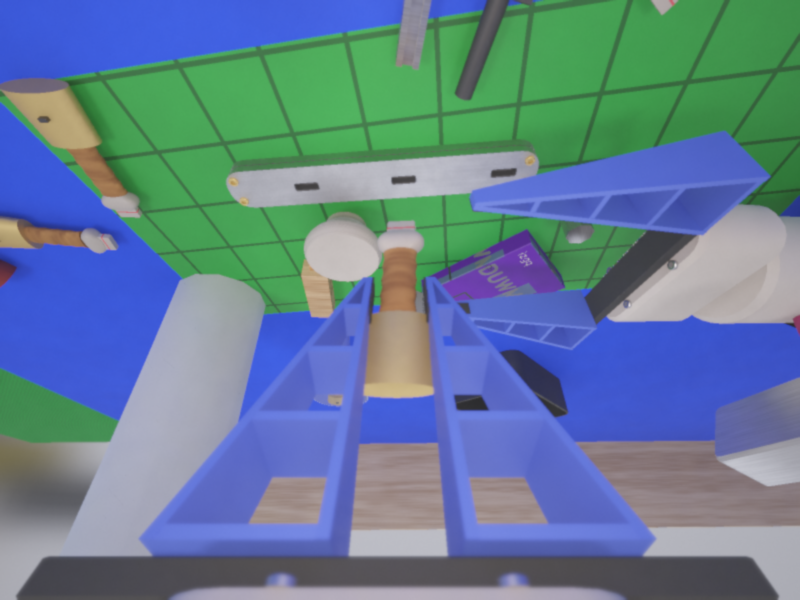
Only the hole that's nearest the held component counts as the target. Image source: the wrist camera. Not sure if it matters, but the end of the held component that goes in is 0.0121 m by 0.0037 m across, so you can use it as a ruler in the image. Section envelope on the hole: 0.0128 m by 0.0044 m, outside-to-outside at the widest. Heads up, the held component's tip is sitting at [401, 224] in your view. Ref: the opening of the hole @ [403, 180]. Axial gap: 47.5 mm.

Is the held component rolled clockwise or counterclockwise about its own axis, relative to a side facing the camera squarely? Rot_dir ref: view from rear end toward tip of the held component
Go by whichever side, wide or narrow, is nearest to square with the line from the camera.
counterclockwise

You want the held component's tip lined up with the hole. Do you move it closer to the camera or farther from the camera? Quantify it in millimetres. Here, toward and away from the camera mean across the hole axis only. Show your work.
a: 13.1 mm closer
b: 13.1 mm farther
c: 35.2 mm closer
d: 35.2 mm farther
Tip at [401, 224], hole at [403, 180]
Gap along the axis ≈ 47.5 mm
Pushed straight in, it lands at [400, 159]
Its miss has a component of 21.0 px closer to the camera
Scale that way ≈ 1.6 px/mm
Offset = 21.0 / 1.6 = 13.1 mm
=> b

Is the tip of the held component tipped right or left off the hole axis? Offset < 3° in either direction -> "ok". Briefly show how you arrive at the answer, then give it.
Tip at [401, 224]
50 mm back along its center line: [397, 320]
If it were straight, that would be at [402, 320]
The difference has a component of 5.8 px left
At about 2.71 px/mm, that's 5.8 / 2.71 = 2.1 mm
Its rear end leans asin(2.1 / 50) = 2° that way, so its tip points right
=> ok

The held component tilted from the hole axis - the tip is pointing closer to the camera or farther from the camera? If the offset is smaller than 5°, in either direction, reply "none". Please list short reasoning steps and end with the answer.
If it were straight, the held component would be seen about 44° from end-on
It's seen about 44° from end-on
Its rear end leans 44 - 44 = 0°
=> none

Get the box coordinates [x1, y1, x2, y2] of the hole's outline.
[391, 175, 415, 184]

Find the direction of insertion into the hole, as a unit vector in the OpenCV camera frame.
[-0.01, -0.82, 0.57]

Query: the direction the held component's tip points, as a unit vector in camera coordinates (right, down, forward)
[0.04, -0.83, 0.56]

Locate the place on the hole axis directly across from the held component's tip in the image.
[404, 244]
